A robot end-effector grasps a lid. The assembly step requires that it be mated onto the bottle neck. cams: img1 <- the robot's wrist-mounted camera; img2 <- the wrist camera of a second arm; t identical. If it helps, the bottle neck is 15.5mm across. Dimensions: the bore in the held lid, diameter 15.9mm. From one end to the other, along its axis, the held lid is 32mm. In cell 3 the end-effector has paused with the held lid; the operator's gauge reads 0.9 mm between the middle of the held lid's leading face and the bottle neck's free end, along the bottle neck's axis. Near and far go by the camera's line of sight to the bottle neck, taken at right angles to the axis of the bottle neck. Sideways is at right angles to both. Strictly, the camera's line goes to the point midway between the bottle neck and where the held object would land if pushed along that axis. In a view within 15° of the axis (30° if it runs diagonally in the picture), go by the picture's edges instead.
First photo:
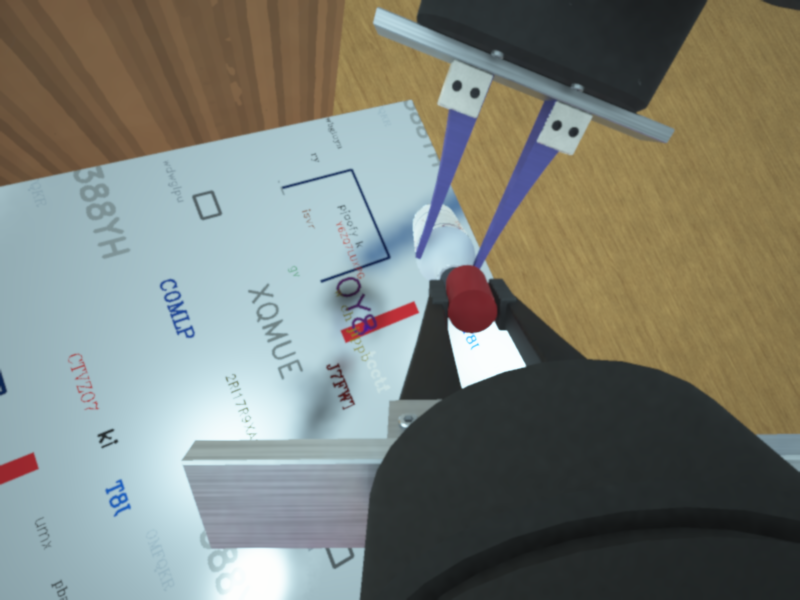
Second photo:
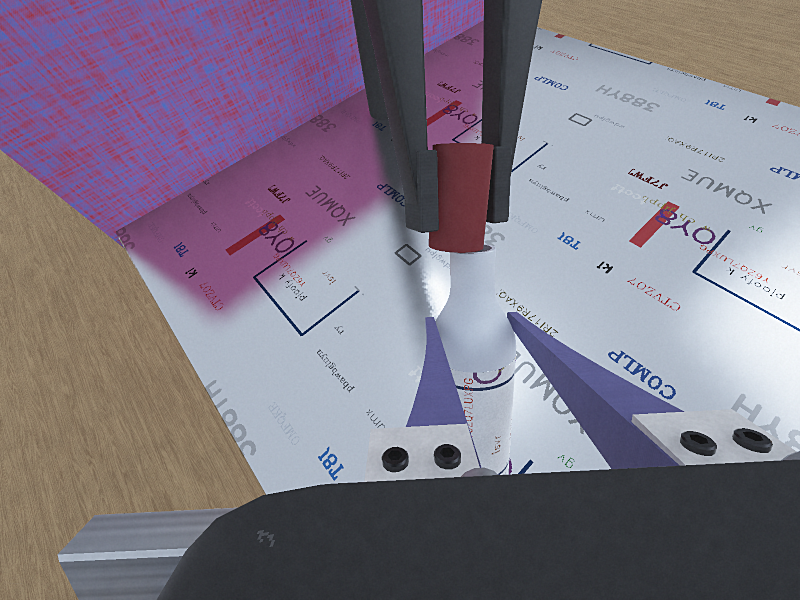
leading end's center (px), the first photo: [466, 283]
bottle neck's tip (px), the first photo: [453, 280]
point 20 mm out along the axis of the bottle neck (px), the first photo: [459, 297]
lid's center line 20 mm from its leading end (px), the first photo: [469, 300]
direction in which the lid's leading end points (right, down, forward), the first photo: [0.09, -0.38, 0.92]
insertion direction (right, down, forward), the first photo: [0.01, -0.40, 0.92]
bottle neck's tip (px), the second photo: [472, 248]
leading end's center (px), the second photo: [455, 247]
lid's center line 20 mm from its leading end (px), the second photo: [459, 185]
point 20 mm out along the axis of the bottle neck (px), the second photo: [473, 186]
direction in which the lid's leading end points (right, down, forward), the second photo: [-0.01, 0.94, 0.35]
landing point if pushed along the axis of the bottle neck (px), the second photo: [455, 249]
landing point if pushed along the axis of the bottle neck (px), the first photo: [465, 283]
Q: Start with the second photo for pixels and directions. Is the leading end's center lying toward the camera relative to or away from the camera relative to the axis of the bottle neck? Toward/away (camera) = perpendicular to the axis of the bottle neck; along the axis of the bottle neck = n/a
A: toward
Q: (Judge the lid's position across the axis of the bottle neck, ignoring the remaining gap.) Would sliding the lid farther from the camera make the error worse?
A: No
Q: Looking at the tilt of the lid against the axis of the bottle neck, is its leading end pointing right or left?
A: left
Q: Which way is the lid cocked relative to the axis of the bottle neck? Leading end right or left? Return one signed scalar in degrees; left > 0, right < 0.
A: +4
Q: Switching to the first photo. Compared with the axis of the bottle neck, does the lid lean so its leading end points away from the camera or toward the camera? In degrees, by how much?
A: 3° away
